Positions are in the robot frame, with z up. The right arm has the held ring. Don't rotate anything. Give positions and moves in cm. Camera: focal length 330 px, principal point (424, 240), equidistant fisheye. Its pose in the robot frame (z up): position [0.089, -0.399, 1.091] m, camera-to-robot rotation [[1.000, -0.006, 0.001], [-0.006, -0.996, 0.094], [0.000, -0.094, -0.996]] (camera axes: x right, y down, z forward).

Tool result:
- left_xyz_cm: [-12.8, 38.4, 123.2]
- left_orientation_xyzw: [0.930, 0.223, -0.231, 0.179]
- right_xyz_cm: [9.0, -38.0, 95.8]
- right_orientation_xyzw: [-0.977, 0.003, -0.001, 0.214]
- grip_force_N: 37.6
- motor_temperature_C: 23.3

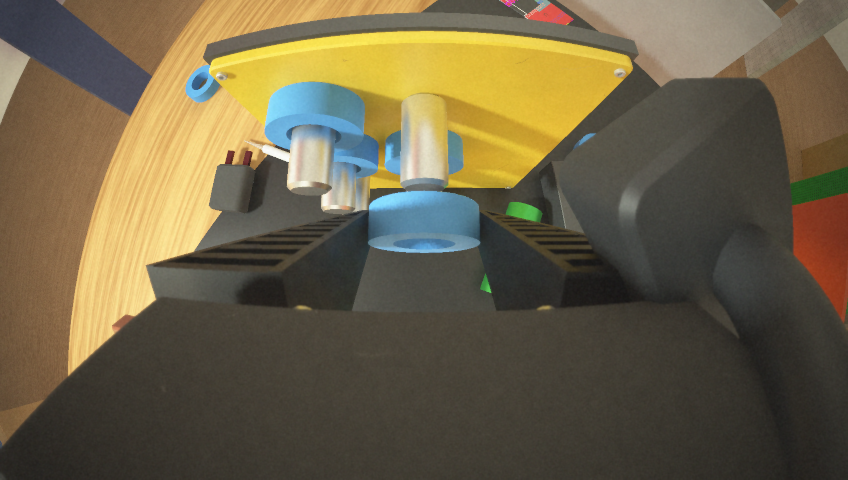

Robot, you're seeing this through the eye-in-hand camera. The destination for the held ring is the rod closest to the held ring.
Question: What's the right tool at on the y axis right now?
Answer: -38.0
